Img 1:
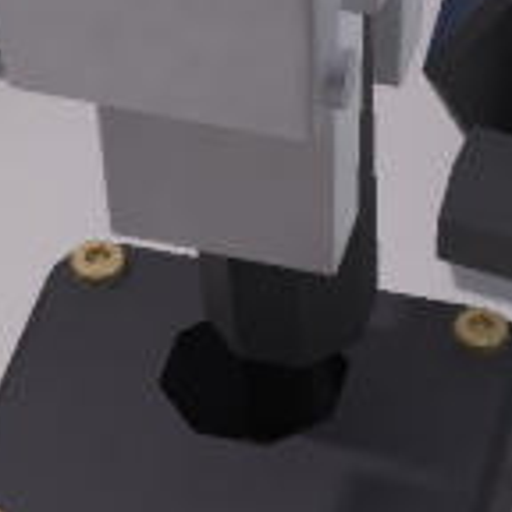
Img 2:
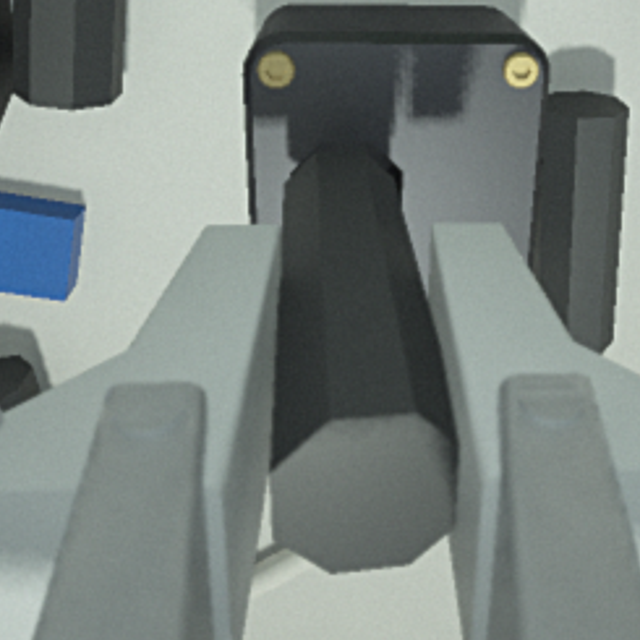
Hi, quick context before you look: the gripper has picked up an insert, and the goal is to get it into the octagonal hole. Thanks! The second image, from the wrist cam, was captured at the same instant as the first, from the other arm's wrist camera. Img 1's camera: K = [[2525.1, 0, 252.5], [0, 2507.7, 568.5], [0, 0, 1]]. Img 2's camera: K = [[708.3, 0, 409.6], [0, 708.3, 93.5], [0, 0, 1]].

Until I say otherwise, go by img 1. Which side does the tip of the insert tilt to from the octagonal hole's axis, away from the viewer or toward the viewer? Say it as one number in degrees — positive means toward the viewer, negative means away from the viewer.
-3

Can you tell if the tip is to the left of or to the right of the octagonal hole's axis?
Right

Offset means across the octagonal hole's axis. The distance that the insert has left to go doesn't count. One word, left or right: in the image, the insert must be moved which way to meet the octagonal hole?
left
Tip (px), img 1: (291, 300)
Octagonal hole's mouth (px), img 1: (254, 373)
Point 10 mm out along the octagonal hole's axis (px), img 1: (252, 306)
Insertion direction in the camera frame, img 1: [0.02, 0.61, 0.79]
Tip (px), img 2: (339, 201)
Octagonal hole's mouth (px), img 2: (347, 193)
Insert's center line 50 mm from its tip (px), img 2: (370, 485)
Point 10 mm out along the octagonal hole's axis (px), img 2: (347, 221)
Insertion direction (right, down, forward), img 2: [-0.09, -0.30, 0.95]
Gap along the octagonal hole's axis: 10 mm
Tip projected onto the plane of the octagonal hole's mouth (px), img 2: (339, 172)
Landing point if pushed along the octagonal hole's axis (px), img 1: (292, 372)

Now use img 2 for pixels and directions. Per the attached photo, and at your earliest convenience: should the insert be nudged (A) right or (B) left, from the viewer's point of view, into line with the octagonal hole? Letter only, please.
A

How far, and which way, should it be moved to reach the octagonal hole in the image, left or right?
1 mm right
